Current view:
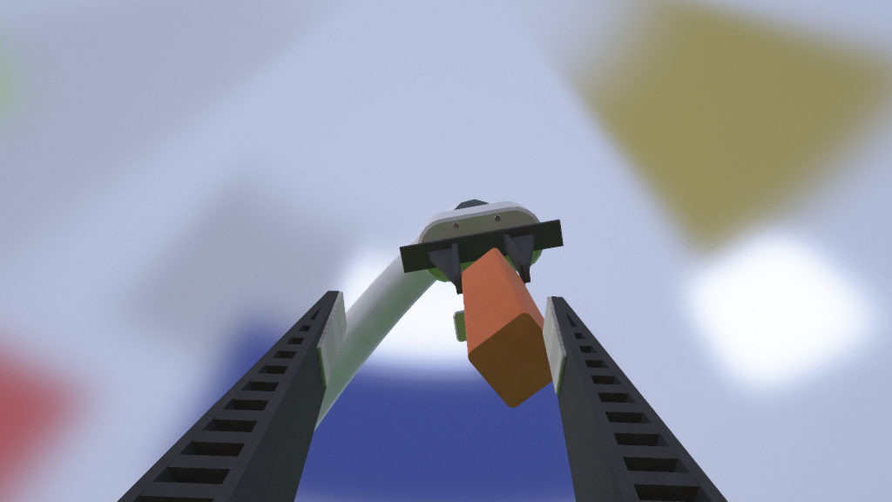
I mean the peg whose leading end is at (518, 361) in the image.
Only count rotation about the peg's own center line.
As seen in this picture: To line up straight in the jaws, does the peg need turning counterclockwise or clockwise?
clockwise

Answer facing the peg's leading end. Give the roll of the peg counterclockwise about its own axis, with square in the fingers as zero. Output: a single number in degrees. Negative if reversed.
+29

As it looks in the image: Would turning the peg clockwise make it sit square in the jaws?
yes
